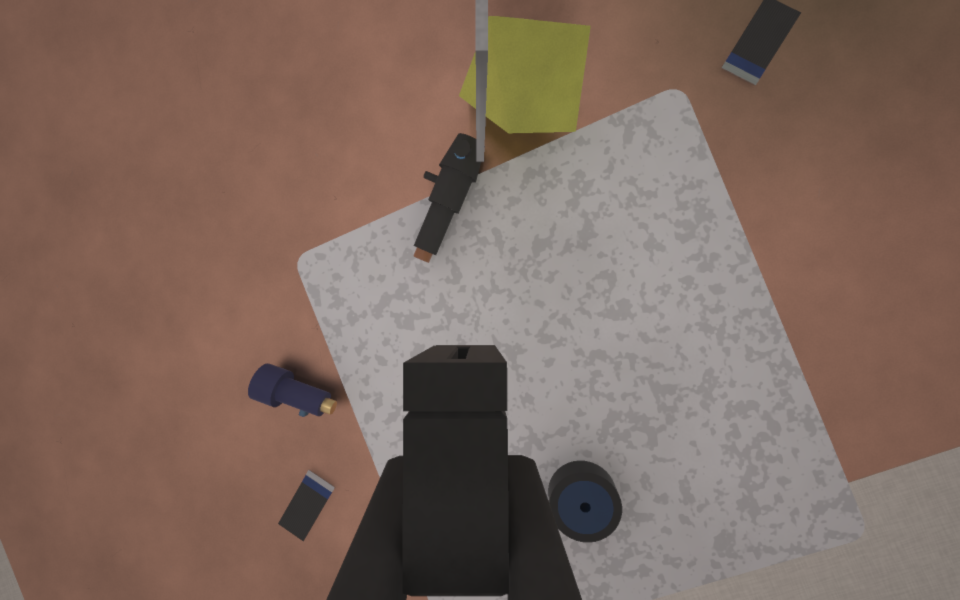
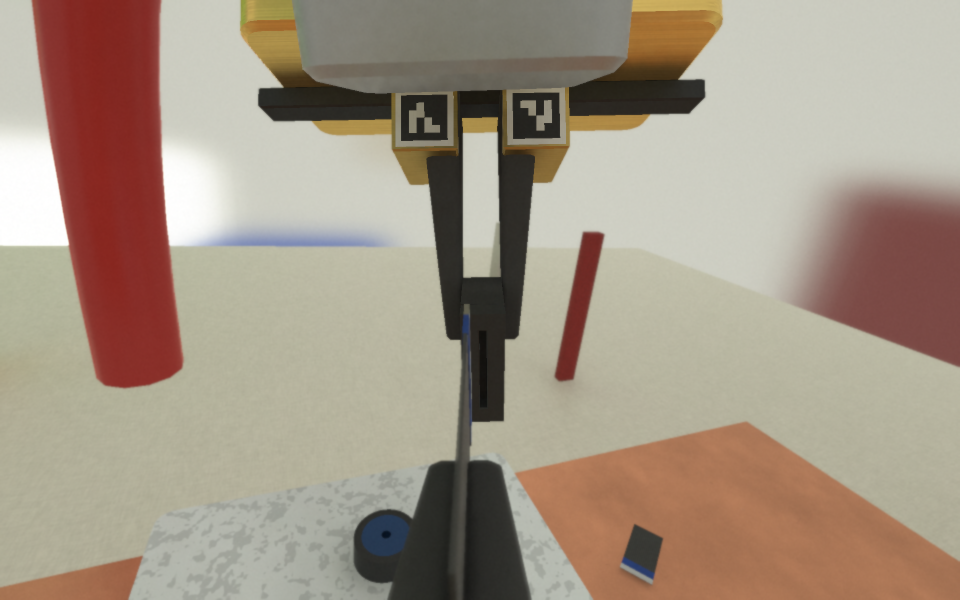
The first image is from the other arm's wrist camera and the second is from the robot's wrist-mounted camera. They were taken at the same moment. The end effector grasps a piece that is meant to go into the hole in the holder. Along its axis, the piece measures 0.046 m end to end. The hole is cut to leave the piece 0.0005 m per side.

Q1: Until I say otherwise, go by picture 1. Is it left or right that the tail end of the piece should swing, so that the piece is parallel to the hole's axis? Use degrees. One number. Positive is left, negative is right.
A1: 0
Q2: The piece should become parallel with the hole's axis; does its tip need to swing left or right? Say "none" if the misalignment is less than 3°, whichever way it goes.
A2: none
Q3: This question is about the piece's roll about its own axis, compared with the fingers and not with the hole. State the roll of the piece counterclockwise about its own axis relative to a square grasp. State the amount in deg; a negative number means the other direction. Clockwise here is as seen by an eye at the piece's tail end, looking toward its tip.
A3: 0
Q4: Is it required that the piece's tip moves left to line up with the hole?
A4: Yes
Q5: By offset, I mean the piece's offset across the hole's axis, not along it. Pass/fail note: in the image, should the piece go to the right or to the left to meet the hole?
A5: To the left
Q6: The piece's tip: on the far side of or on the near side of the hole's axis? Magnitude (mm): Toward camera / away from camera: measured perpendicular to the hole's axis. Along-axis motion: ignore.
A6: Near side, 19.2 mm
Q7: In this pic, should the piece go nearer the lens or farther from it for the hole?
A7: Farther
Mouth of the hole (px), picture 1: x=461, y=351
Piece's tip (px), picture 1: x=480, y=120
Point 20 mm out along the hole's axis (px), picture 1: x=460, y=210
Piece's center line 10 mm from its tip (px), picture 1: x=480, y=21
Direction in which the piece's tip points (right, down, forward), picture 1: [0.00, 1.00, -0.04]
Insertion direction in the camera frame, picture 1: [0.00, 1.00, -0.04]
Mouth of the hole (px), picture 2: x=483, y=371
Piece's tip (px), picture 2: x=468, y=359
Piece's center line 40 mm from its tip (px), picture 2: x=460, y=581
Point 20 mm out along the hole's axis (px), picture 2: x=484, y=426
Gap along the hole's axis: 24.1 mm
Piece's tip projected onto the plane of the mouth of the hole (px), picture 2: x=470, y=302
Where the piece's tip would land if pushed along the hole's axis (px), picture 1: x=482, y=365
